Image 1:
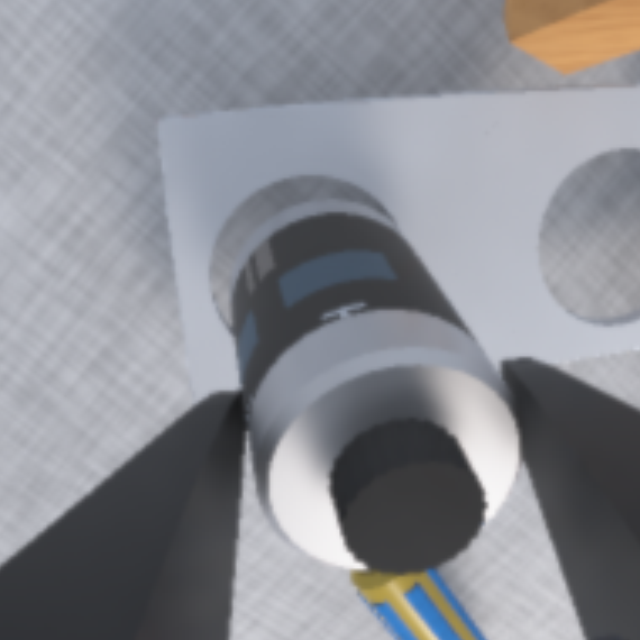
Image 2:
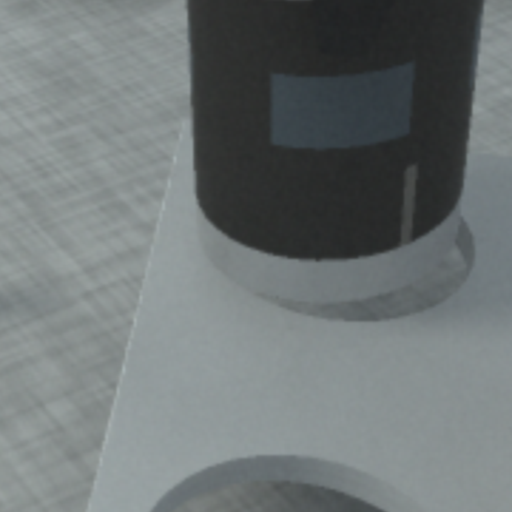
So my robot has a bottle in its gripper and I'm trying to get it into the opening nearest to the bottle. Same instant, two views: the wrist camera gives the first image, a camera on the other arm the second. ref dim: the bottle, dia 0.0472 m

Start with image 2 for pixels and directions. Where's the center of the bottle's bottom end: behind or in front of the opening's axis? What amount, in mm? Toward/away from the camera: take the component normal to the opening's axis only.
In front, 3 mm

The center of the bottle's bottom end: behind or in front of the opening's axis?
In front

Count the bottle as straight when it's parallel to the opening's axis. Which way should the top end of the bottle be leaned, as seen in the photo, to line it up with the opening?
Right

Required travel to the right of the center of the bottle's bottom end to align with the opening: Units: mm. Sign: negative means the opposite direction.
3
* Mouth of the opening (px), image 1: (310, 274)
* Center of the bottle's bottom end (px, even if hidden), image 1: (323, 287)
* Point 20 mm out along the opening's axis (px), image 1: (319, 299)
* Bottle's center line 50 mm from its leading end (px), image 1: (364, 392)
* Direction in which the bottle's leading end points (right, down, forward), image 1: [-0.23, -0.37, 0.90]
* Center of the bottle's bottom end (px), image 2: (324, 229)
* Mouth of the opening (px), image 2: (337, 234)
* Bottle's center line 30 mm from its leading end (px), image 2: (329, 93)
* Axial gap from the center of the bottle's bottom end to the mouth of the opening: 3 mm
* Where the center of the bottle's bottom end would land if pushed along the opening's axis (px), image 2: (321, 242)
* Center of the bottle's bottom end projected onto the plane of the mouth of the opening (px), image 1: (322, 283)
